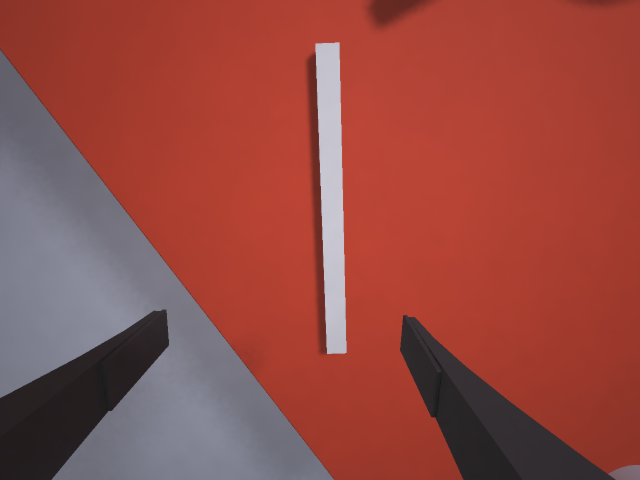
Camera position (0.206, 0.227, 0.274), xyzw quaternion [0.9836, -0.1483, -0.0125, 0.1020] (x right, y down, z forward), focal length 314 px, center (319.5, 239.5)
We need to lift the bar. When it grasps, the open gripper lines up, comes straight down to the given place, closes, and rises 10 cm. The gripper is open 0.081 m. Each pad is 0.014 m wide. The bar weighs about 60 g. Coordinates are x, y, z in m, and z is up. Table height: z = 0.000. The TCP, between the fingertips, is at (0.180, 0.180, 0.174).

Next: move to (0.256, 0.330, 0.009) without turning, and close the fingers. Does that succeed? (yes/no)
no

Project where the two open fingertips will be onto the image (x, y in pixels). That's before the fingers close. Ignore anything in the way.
(287, 19) and (394, 23)

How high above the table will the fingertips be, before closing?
0.009 m

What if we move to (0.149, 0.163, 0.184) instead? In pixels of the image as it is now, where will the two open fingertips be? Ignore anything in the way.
(87, 413) and (331, 418)

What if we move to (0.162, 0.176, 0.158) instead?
(149, 328) and (351, 333)
